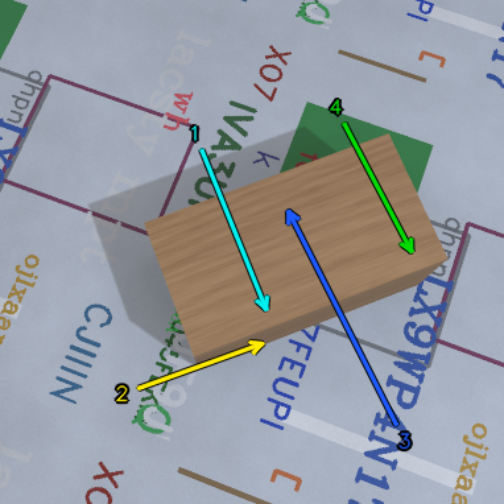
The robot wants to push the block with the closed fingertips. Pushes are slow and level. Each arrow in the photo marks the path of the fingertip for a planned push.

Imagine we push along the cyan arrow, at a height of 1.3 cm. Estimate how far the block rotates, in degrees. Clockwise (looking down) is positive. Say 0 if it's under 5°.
-43

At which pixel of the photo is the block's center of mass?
[290, 256]

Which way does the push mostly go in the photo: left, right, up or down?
down

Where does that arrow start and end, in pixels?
From [202, 150] to [266, 308]
